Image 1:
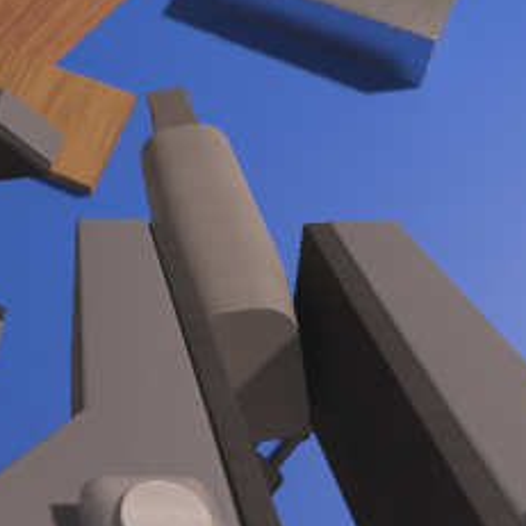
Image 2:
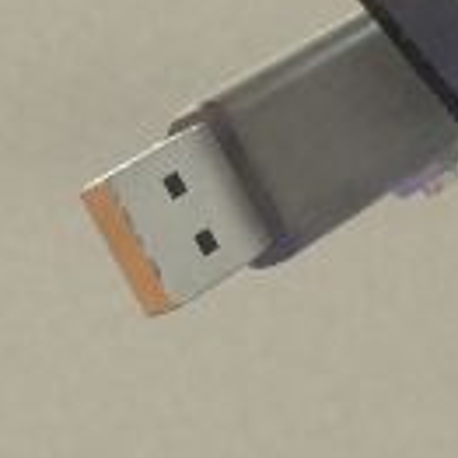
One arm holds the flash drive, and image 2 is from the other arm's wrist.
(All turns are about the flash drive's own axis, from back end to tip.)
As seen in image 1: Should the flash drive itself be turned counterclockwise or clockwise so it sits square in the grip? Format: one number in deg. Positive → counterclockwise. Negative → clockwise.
-13
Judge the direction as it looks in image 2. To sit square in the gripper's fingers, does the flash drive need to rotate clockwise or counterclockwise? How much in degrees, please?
Counterclockwise, 13°
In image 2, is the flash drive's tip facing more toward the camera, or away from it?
Toward
